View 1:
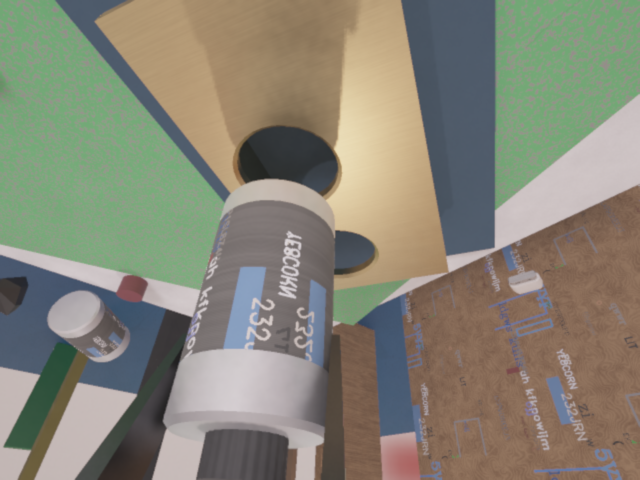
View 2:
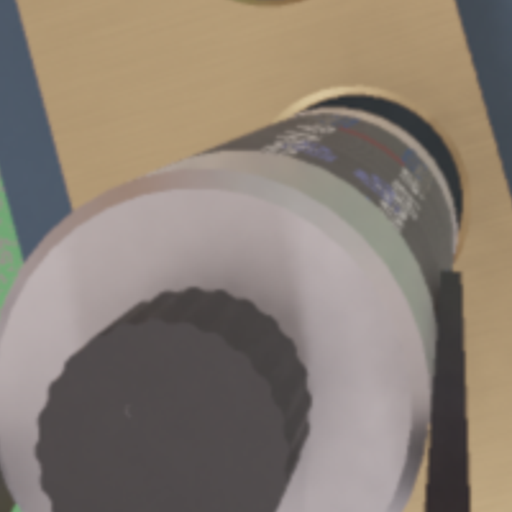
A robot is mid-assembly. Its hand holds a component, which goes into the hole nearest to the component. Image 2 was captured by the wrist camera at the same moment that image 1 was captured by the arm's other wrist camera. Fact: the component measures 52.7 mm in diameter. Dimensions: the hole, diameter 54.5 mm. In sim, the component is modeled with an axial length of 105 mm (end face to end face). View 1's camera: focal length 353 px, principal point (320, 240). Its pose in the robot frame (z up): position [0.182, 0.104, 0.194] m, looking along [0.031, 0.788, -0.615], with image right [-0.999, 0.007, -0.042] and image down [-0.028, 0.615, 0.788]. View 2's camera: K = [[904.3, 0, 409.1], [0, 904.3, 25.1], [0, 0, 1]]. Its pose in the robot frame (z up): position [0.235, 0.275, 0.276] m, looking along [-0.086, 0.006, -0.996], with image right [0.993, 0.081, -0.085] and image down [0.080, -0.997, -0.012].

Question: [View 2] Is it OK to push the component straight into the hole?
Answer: Yes. It's lined up and straight, so push it straight in.
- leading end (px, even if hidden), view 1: (280, 217)
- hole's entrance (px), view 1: (287, 172)
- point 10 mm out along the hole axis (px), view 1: (285, 185)
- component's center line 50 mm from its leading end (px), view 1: (266, 313)
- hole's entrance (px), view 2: (355, 202)
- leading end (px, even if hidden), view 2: (335, 229)
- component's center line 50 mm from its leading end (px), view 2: (283, 295)
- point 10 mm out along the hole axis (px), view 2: (349, 209)
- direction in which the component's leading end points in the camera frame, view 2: [0.09, 0.01, 1.00]
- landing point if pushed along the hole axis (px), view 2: (356, 202)
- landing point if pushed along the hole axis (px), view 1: (286, 172)
